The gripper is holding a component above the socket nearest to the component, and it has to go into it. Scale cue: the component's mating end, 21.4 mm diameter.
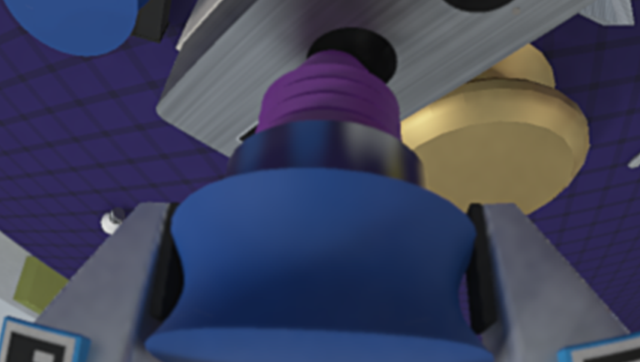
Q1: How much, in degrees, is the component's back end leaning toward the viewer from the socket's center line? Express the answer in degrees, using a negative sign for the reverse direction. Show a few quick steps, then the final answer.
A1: Leading end at [332, 74]
50 mm back along its center line: [322, 266]
If it were straight, that would be at [322, 268]
The difference has a component of 1.4 px toward the viewer
At about 2.18 px/mm, that's 1.4 / 2.18 = 0.6 mm
Its back end leans asin(0.6 / 50) = 1° that way, so its leading end points away from the viewer
Answer: 1
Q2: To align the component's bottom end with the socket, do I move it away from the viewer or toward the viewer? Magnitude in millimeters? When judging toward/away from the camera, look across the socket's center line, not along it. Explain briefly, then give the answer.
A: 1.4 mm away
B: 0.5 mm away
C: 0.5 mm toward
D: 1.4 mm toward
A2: Leading end at [332, 74], socket at [351, 63]
Gap along the axis ≈ 2.8 mm
Pushed straight in, it lands at [333, 67]
Its miss has a component of 4.2 px away from the viewer
Scale that way ≈ 3.01 px/mm
Offset = 4.2 / 3.01 = 1.4 mm
Answer: D
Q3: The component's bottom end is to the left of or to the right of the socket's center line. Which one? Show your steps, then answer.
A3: Leading end at [332, 74], socket at [351, 63]
Gap along the axis ≈ 2.8 mm
Pushed straight in, it lands at [333, 67]
Its miss has a component of 18.6 px to the left
Scale that way ≈ 4.03 px/mm
Offset = 18.6 / 4.03 = 4.6 mm
Answer: Left
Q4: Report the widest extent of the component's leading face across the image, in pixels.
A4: 62 px
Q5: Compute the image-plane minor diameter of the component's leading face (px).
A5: 46 px
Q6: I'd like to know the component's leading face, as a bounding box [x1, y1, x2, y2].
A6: [301, 50, 363, 96]
